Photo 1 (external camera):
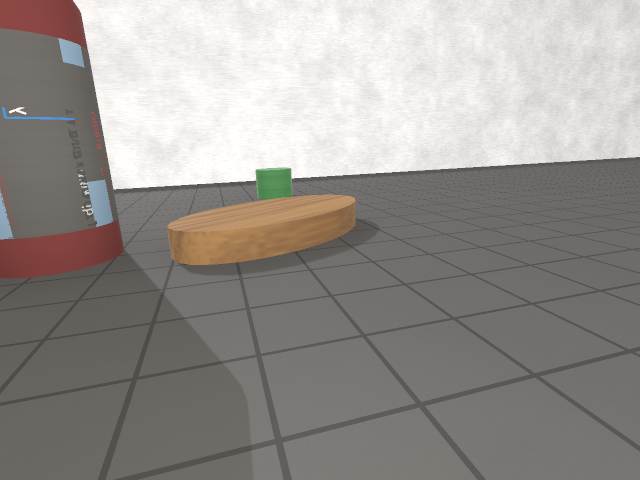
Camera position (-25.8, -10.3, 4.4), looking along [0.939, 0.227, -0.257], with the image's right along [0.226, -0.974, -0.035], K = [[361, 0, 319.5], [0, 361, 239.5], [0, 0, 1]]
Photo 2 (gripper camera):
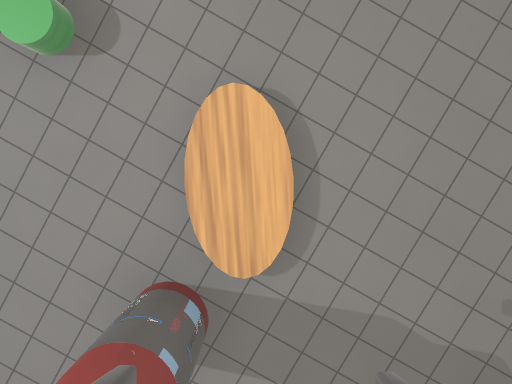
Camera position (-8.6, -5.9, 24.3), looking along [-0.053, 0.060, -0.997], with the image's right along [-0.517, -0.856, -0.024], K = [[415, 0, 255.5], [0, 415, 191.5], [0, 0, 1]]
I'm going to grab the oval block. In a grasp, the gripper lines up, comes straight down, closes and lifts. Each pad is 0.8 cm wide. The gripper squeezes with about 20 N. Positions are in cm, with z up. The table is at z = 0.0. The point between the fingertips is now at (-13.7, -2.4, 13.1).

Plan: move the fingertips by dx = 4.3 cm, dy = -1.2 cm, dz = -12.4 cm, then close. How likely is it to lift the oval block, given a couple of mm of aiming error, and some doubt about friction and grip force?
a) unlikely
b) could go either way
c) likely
c

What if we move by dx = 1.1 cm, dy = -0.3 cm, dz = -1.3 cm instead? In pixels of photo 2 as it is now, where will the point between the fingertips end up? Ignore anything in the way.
(245, 321)

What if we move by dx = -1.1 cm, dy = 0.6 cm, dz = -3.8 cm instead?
(260, 359)

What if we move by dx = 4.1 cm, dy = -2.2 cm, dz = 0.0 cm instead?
(247, 213)

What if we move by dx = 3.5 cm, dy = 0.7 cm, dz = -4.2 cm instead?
(194, 254)
